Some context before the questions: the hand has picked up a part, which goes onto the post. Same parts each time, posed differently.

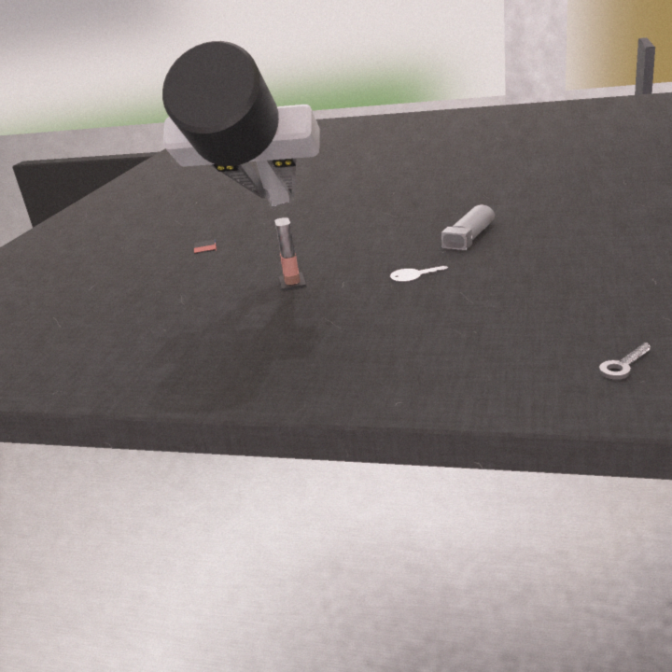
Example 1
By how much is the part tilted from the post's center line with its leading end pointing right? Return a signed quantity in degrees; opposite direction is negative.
5.5
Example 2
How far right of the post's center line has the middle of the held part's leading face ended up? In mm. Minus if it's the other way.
0.1
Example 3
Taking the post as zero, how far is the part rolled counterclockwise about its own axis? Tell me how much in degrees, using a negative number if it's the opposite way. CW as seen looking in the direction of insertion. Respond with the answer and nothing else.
4.4

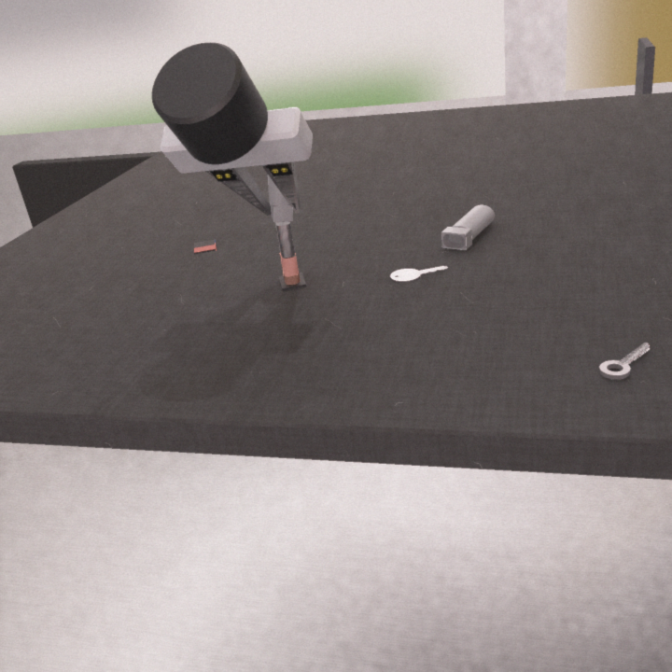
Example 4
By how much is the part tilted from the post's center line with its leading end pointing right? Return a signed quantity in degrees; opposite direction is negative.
-6.2
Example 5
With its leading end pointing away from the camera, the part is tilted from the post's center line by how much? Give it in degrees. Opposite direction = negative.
0.9
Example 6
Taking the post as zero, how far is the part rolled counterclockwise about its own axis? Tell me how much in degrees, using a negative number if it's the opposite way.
1.6

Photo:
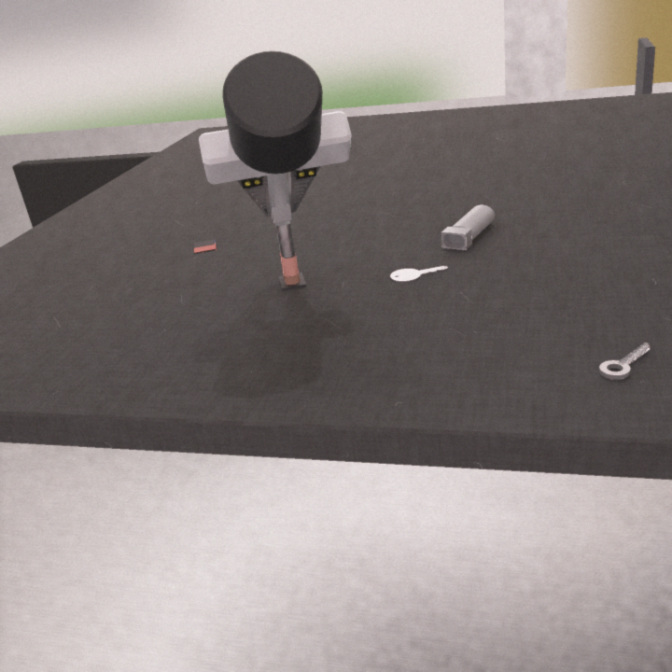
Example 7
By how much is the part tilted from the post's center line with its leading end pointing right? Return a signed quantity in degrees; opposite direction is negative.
0.0
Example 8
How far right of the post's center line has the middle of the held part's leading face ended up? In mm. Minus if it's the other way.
0.0
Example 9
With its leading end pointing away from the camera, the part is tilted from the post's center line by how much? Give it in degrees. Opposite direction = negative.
0.0
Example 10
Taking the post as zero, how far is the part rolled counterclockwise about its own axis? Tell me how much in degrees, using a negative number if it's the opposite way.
0.0

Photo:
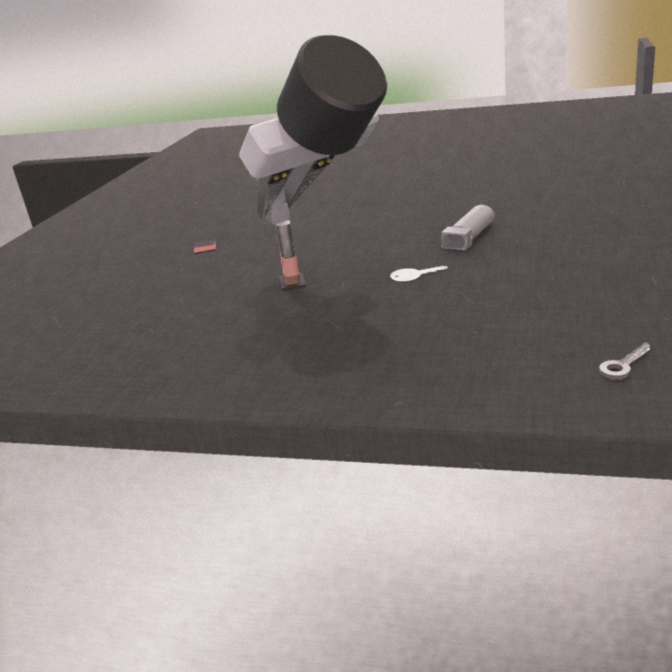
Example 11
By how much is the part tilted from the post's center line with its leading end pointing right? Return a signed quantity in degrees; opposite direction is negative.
1.0
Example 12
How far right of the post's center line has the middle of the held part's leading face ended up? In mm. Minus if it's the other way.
-4.6
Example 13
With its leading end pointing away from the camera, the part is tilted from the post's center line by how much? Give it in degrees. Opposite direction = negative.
5.4
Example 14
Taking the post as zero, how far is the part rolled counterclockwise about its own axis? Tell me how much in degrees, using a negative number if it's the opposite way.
15.5

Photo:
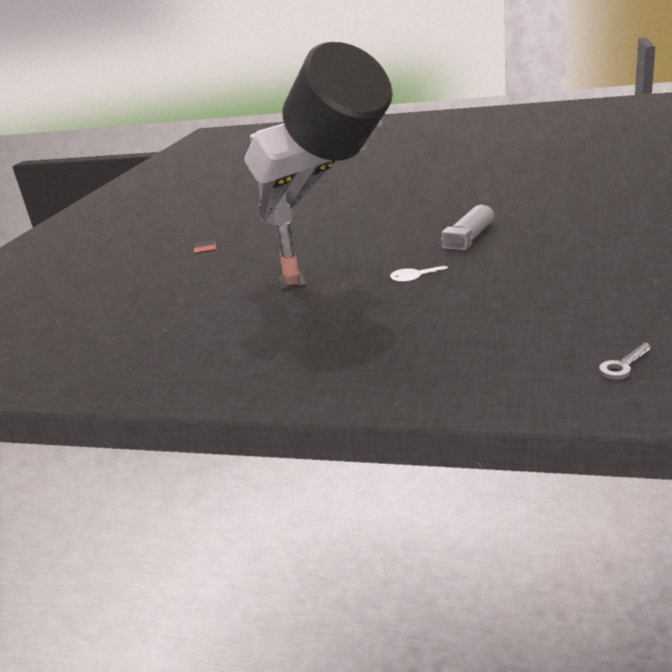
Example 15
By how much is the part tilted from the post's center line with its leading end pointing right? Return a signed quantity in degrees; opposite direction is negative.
-0.3
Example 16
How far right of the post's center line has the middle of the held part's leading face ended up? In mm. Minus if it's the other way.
-4.7
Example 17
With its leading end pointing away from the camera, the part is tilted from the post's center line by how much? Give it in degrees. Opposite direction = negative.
-0.3
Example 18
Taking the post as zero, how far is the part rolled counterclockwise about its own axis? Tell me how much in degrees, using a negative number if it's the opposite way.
29.9

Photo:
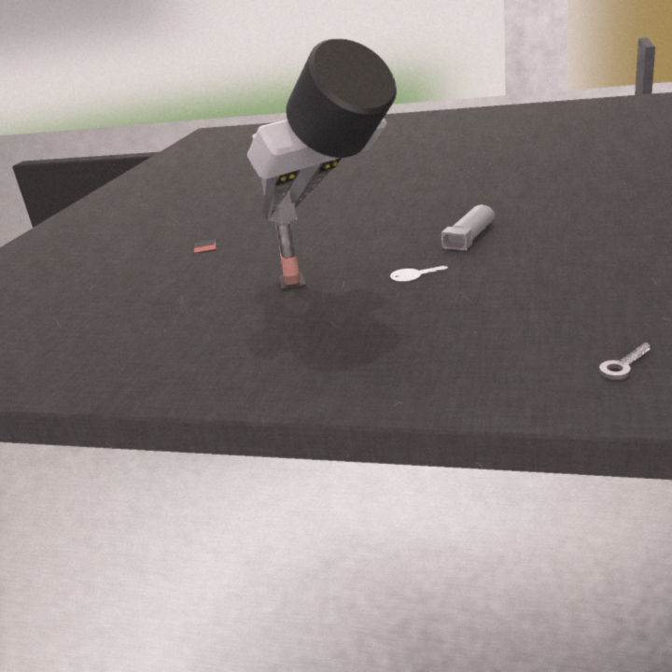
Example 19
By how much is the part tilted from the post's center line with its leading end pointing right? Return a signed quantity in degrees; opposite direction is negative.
1.7
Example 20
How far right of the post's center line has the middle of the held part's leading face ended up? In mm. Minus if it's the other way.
0.0
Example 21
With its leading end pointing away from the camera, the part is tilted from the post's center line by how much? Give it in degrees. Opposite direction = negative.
2.3
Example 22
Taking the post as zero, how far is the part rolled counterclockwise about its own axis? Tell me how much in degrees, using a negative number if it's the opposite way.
28.4

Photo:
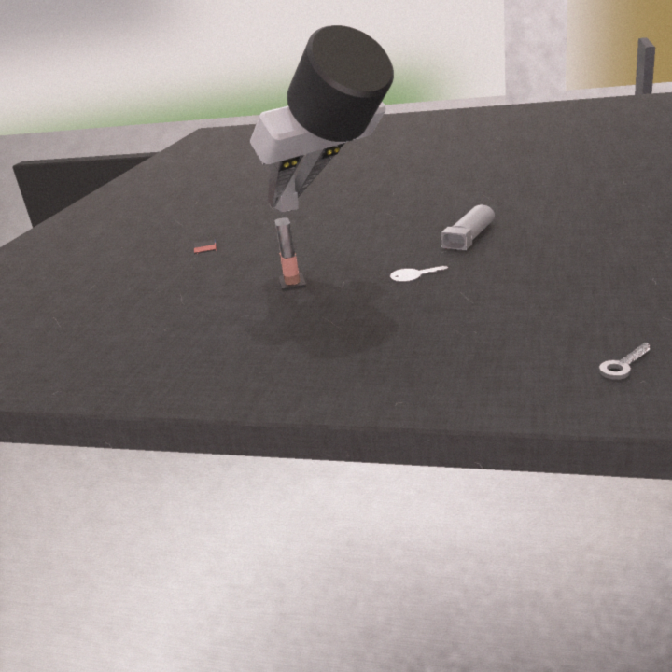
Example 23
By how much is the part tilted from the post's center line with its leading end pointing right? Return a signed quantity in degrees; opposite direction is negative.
-5.2
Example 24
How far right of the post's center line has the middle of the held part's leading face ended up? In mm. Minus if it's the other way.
3.9
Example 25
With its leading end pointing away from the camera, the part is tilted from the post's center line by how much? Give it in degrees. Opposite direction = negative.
-0.3
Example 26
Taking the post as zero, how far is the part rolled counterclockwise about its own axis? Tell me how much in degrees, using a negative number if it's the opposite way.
20.6

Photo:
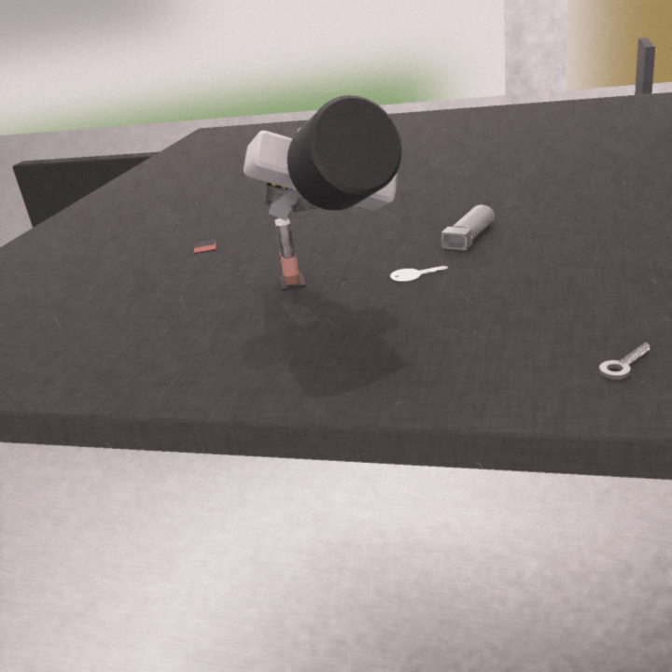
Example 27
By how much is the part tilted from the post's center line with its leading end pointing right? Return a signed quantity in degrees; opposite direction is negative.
-26.7
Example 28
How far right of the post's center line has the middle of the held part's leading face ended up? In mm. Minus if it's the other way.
-0.3
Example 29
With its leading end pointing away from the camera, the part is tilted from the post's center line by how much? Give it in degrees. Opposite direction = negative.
12.7
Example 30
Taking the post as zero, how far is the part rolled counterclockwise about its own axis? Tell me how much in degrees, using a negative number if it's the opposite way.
-18.9
